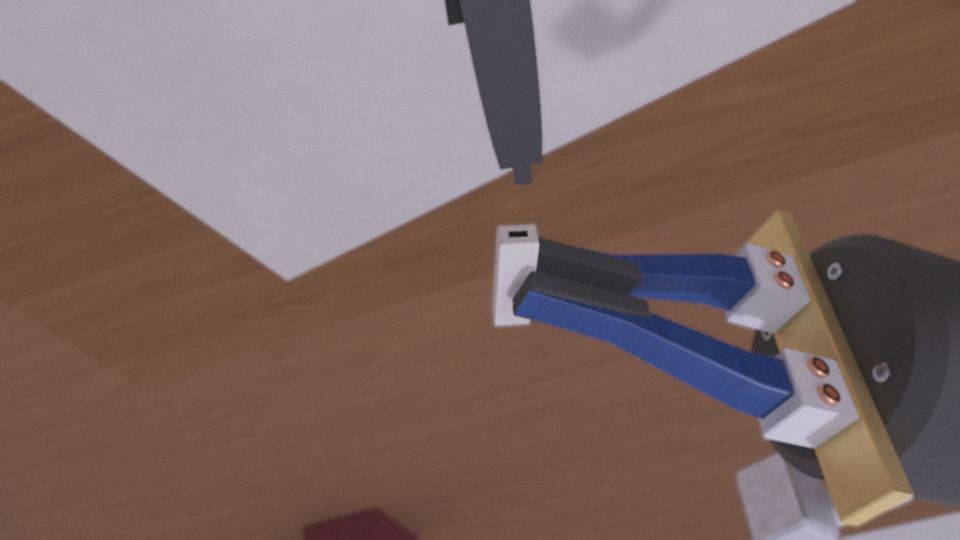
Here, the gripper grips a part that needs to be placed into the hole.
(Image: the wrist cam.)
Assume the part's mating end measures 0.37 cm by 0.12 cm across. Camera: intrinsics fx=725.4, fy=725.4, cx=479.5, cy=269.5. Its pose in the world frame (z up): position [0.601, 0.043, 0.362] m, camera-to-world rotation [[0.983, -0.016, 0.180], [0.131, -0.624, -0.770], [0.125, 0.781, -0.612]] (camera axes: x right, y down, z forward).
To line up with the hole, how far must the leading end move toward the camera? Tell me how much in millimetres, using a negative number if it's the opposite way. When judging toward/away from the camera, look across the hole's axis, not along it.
-1.5
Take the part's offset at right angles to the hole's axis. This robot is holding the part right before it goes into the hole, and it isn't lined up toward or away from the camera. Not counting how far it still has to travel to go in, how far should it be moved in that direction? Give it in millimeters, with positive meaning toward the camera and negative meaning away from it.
-1.5 mm
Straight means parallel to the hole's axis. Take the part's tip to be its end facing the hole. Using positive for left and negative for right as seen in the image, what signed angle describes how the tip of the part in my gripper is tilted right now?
-8.9°
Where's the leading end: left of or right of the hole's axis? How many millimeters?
right, 0.3 mm
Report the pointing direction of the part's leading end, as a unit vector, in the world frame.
[0.29, -0.95, -0.09]
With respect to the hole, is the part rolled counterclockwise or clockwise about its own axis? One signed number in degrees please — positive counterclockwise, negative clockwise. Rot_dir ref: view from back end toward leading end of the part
-0.7
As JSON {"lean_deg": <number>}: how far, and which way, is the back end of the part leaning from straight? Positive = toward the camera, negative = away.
{"lean_deg": 10.0}
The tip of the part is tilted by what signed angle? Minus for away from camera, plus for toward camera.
-10.0°
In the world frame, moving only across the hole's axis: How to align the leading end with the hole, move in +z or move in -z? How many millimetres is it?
-z, 1.5 mm
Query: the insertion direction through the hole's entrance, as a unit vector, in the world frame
[0.10, -0.99, 0.04]
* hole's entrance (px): [518, 234]
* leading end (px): [524, 183]
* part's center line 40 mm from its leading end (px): [500, 32]
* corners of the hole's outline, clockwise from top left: [508, 231], [526, 230], [527, 236], [509, 237]
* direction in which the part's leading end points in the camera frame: [0.15, 0.52, 0.84]
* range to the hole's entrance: 16.7 cm
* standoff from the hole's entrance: 17.1 mm
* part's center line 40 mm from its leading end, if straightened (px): [540, 7]
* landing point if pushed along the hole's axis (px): [518, 238]
